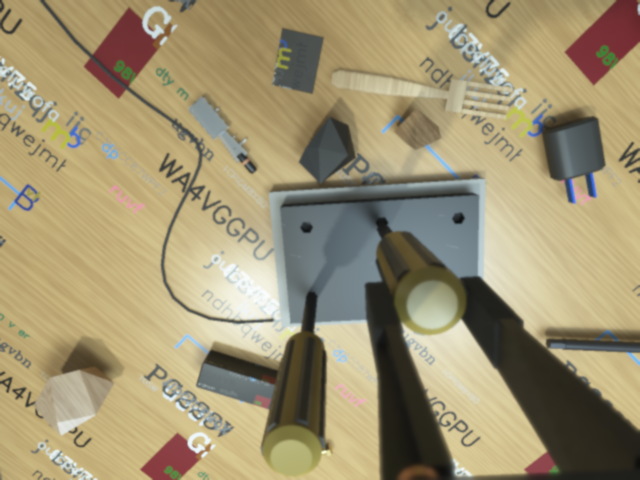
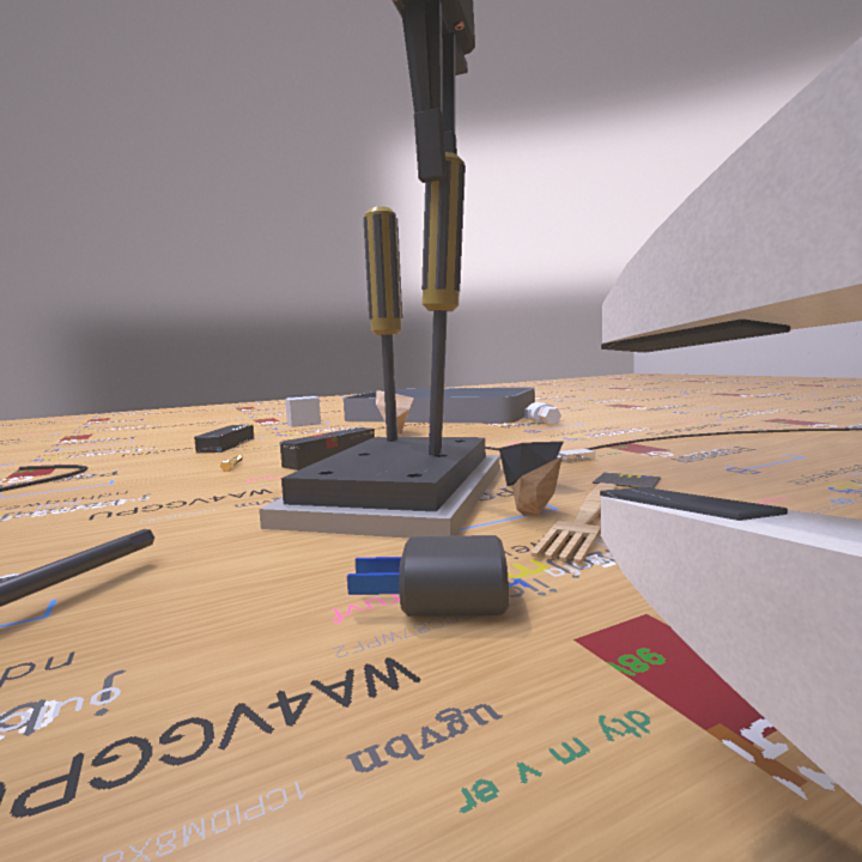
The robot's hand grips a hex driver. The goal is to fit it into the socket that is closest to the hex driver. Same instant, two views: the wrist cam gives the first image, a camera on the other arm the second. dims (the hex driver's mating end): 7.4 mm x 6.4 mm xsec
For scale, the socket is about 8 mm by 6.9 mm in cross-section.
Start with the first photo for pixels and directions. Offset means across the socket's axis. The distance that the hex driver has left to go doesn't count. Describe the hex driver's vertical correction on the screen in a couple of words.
Move it up
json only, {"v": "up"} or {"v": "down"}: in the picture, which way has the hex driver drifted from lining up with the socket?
{"v": "down"}
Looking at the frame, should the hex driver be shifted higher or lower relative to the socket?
Higher
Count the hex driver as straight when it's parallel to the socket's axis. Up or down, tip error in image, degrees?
Down 4°
